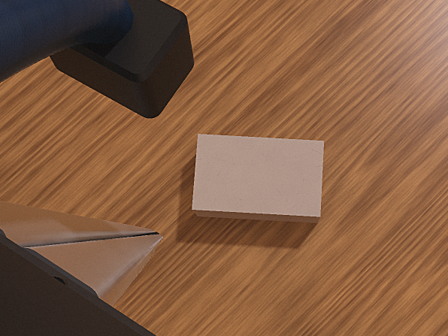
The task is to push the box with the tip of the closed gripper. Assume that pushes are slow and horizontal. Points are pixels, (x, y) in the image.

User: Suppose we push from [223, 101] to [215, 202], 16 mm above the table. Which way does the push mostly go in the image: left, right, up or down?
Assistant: down

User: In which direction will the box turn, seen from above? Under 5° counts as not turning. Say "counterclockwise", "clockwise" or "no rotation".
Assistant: counterclockwise
